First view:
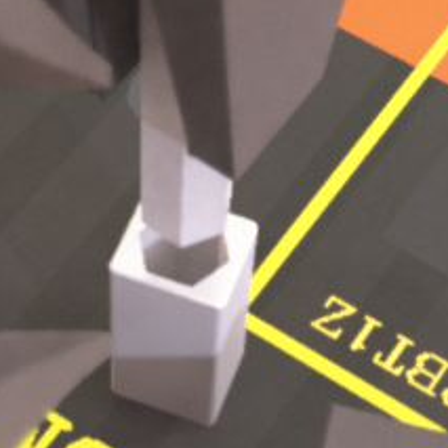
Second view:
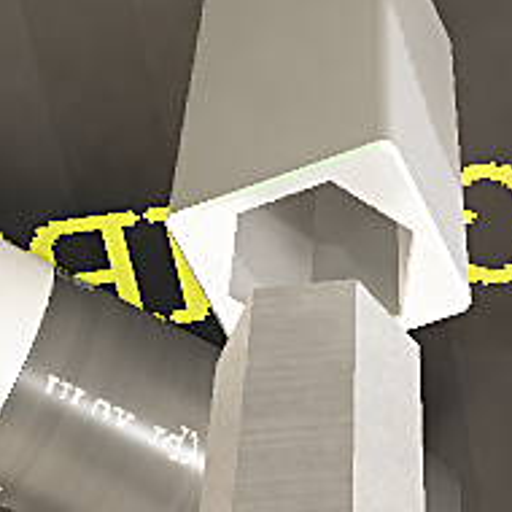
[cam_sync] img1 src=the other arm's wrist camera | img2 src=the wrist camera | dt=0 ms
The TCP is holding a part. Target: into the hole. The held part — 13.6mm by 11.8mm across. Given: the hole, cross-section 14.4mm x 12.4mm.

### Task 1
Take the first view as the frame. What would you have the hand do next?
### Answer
Turn the part 16° counterclockwise, as seen from its tail end. Then push it straight in.
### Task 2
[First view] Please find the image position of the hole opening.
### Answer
(183,244)
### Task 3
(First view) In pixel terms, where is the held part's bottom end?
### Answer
(186,210)
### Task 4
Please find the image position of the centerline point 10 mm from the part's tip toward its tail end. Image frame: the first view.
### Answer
(187,169)
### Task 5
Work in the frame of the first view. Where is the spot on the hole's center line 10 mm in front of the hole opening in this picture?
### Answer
(185,206)
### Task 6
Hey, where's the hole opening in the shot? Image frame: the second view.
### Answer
(319,266)
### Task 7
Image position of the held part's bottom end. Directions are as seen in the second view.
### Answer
(317,347)
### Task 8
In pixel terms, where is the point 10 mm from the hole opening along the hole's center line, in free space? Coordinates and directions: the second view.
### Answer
(315,357)
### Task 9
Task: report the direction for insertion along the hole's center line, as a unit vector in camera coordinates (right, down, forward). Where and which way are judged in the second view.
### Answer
[0.04, -0.41, 0.91]
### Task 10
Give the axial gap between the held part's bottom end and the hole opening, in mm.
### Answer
9.1 mm
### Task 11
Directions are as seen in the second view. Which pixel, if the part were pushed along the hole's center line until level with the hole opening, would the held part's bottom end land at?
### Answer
(320,266)
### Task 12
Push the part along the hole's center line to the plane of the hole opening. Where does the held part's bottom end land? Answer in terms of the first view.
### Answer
(184,245)
